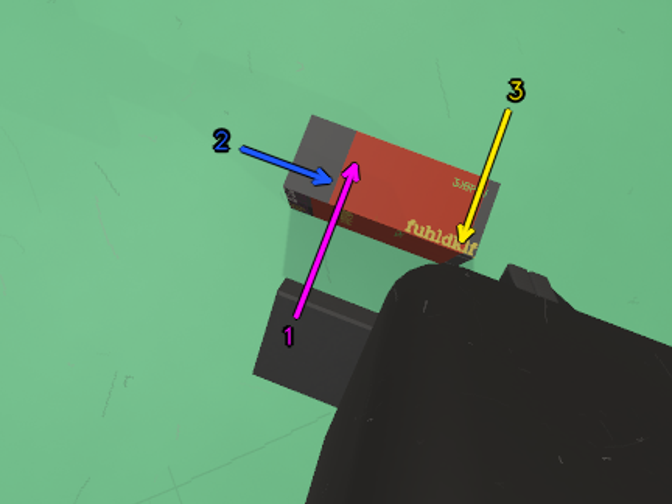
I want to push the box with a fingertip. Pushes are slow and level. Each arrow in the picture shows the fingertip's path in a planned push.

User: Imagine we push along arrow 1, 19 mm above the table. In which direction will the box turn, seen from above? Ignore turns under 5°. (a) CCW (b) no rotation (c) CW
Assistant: c
